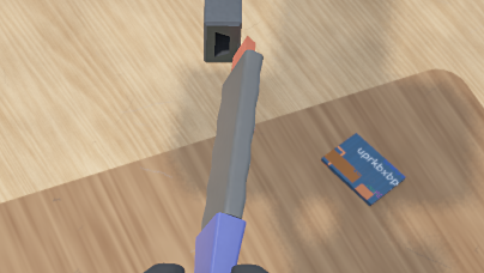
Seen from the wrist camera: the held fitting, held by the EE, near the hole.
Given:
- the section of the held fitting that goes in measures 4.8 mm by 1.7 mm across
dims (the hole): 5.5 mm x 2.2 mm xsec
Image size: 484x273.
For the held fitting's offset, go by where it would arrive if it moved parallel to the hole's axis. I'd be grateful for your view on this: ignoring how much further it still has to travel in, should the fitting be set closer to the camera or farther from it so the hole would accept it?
farther
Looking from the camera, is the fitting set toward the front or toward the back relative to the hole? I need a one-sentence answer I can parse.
It is set toward the front.
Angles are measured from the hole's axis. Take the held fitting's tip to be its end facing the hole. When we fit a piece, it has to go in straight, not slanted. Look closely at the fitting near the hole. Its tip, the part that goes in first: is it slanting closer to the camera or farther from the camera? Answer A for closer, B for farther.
B
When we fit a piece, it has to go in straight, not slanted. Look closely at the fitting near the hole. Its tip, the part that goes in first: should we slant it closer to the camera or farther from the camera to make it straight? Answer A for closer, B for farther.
A
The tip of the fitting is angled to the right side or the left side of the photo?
It is angled to the right side.
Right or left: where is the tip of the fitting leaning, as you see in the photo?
right
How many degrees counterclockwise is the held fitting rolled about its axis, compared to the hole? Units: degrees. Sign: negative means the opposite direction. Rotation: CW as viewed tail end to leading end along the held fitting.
-22
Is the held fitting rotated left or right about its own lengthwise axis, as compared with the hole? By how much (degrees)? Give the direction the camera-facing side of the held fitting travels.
Right, 22 degrees
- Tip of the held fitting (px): (245, 47)
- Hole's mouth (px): (222, 44)
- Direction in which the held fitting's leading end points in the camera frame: [0.13, -0.91, 0.40]
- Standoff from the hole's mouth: 1.4 mm
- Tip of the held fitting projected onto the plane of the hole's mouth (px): (245, 39)
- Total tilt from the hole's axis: 9 degrees
